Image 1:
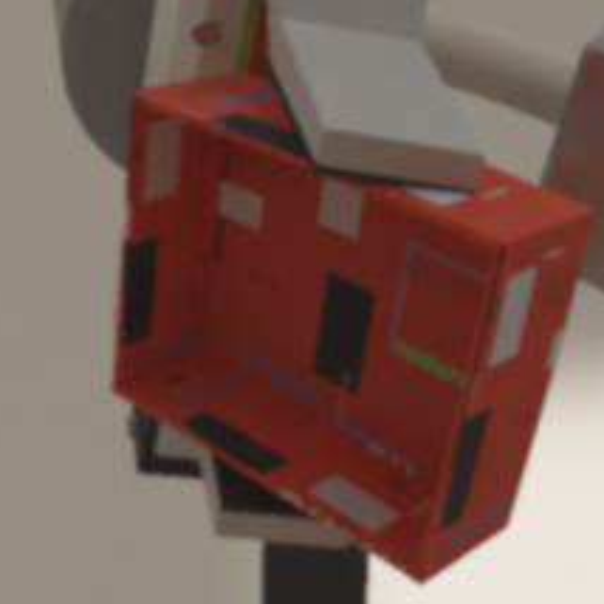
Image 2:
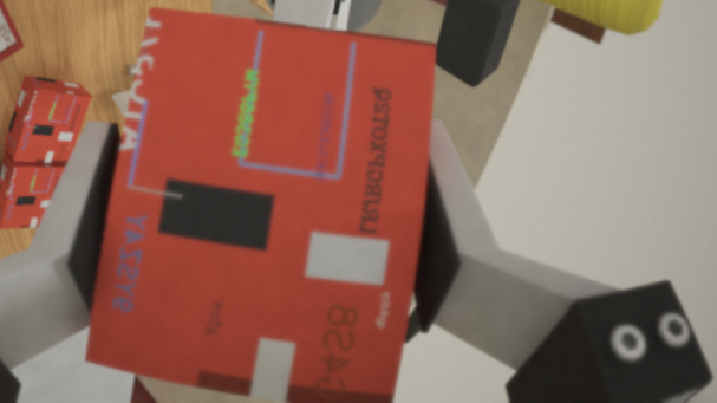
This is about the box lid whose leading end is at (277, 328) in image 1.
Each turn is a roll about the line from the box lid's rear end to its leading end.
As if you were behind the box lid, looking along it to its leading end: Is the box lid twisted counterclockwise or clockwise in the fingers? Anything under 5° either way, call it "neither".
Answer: Clockwise
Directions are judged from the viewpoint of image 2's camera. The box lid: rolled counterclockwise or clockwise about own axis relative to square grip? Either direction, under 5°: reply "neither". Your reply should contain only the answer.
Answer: Clockwise
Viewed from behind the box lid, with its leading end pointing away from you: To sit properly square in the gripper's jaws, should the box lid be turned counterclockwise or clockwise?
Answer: Counterclockwise
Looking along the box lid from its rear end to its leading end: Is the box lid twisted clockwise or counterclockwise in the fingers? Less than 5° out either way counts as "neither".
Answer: Clockwise
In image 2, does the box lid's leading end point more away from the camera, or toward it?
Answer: Away
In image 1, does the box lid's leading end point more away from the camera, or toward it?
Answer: Toward
